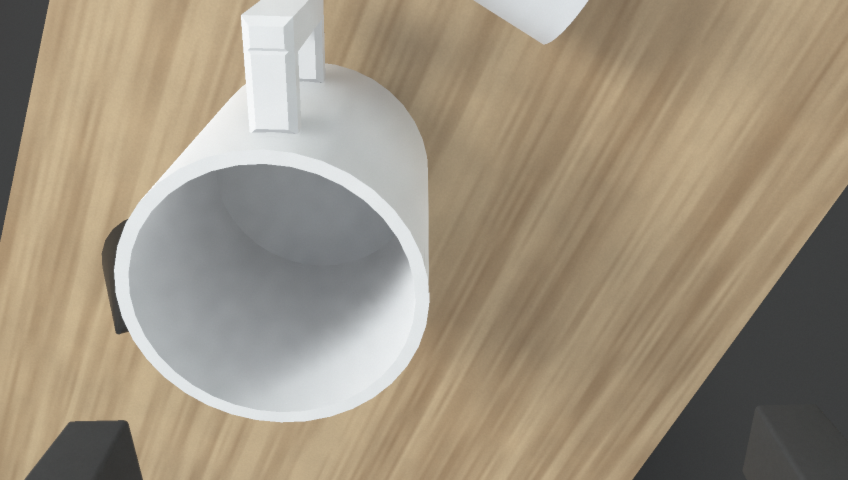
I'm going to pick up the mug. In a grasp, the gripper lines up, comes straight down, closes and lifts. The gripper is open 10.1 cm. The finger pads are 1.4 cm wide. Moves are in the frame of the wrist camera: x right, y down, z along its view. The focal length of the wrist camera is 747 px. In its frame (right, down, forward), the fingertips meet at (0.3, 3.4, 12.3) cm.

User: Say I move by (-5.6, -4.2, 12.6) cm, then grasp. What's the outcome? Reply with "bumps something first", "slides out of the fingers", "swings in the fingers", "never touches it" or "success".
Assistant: bumps something first

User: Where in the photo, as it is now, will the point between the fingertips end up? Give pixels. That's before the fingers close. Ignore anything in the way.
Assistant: (265, 217)

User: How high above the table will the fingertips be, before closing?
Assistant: 2.6 cm

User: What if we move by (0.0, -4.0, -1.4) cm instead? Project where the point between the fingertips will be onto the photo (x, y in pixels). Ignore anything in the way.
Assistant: (442, 203)

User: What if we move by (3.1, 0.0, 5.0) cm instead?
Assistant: (570, 387)

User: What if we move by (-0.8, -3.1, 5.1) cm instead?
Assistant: (400, 253)

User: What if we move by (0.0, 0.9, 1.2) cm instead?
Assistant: (440, 477)
